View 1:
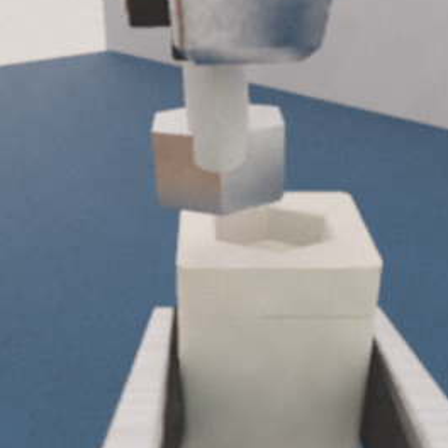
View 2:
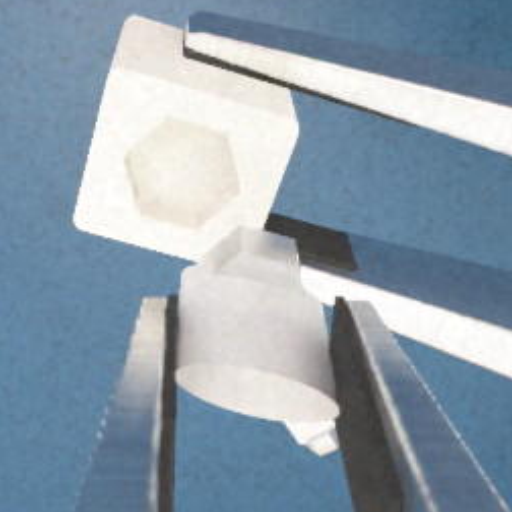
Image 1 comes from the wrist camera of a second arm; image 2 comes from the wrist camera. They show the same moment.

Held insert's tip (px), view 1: (220, 193)
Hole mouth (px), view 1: (272, 225)
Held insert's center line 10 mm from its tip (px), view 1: (216, 109)
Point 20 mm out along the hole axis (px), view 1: (278, 80)
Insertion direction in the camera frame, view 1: [0.01, 0.85, 0.52]
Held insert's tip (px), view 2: (251, 270)
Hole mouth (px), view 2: (182, 176)
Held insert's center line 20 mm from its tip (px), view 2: (255, 346)
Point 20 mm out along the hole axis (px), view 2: (179, 233)
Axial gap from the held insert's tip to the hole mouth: 9 mm
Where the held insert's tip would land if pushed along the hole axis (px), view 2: (249, 243)
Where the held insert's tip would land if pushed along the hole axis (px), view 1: (220, 264)

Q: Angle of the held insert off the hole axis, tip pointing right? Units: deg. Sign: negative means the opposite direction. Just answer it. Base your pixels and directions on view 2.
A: 1

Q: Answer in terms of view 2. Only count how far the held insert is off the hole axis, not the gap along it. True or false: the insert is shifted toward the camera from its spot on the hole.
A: False

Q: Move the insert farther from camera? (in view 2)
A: No

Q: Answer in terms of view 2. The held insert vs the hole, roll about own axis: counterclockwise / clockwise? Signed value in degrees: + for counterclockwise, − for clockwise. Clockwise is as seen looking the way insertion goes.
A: 0

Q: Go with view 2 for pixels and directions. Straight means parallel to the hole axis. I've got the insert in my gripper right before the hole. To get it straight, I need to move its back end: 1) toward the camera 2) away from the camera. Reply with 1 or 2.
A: 1

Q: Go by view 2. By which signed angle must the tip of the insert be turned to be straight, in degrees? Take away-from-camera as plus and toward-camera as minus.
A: +2°
